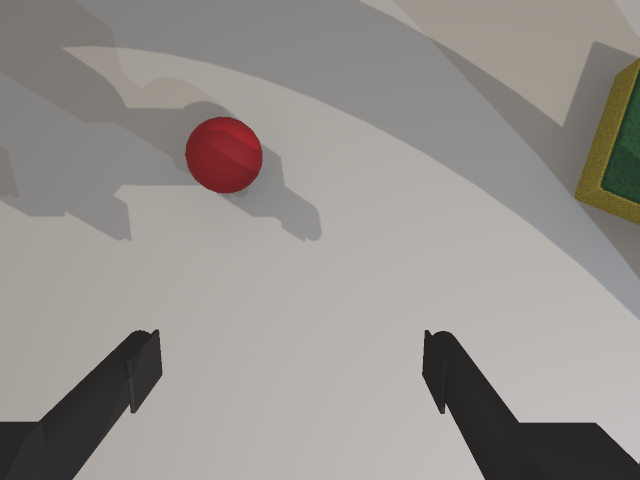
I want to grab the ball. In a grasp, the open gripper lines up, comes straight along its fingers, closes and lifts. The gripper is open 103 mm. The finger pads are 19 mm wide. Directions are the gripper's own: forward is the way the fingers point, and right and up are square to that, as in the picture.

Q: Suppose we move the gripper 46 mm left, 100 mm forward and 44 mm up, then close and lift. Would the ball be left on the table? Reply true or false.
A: true

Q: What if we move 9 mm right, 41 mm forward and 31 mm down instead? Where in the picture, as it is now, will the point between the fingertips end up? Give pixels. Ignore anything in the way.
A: (315, 370)

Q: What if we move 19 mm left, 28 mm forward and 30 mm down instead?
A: (256, 382)

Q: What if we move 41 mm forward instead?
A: (298, 312)

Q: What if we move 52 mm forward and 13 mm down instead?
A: (298, 327)

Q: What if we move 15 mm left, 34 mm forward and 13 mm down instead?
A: (266, 343)

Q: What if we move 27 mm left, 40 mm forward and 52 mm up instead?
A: (239, 206)

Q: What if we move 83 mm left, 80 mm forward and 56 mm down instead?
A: (166, 375)

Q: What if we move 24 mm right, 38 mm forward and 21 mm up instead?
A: (347, 274)
